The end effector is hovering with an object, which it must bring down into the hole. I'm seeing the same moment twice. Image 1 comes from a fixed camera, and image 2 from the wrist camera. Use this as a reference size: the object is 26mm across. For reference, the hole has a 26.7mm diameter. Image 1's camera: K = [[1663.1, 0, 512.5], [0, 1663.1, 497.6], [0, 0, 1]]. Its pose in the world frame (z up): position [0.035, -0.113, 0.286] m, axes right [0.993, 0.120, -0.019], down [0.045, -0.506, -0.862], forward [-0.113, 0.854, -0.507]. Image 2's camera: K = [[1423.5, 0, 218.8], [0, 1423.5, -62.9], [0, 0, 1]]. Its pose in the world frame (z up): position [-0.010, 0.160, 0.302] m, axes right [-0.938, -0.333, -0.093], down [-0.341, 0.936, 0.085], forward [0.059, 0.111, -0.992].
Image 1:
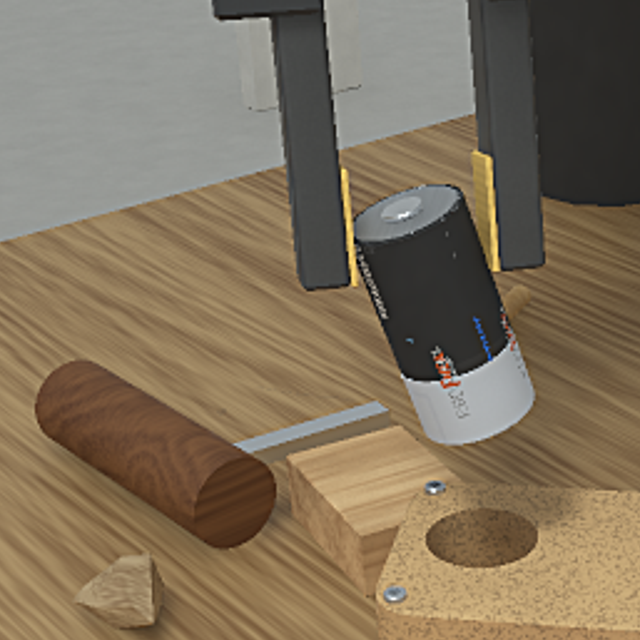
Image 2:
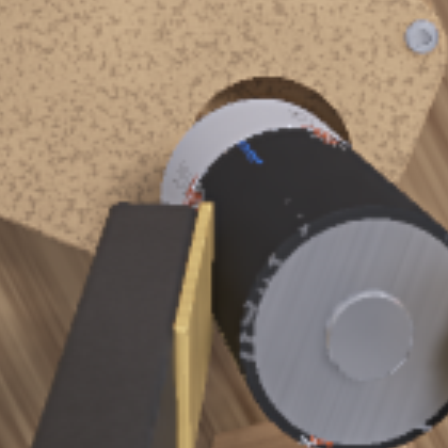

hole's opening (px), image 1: (481, 537)
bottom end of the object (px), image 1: (479, 412)
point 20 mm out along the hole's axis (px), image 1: (479, 463)
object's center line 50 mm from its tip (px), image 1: (403, 212)
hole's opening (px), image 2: (269, 159)
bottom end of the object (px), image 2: (255, 193)
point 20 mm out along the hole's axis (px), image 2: (261, 191)
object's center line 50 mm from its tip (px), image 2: (367, 332)
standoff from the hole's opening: 35.2 mm
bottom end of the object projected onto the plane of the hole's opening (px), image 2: (271, 134)
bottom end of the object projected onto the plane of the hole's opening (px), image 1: (484, 546)
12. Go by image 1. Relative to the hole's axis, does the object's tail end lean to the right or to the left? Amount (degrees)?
left, 17°
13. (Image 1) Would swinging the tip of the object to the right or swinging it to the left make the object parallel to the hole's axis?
left
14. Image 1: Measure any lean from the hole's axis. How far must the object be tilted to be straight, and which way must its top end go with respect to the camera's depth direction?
2 degrees, top end away from the camera
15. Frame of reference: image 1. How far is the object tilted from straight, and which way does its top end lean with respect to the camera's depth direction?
2 degrees, top end toward the camera
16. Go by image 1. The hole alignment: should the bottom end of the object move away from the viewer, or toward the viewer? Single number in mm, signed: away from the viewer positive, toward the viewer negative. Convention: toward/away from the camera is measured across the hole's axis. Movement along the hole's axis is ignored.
3.9
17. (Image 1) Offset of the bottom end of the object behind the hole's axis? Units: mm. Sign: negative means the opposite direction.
-3.9
